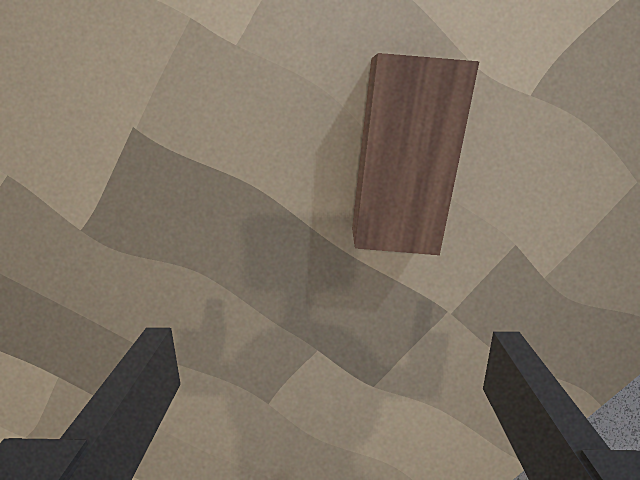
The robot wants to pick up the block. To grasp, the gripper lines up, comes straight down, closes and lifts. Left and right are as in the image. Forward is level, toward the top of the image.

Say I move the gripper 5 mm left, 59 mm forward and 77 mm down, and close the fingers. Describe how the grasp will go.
A finger hits the block on the way in.

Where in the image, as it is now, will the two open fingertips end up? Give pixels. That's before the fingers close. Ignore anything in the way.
(210, 147) and (434, 146)

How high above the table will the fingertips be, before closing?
13 mm

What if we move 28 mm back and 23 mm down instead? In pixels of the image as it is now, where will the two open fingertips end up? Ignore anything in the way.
(205, 377) and (455, 380)

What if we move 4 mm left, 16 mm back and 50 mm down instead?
(212, 316) and (434, 318)

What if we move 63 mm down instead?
(224, 274) and (438, 275)
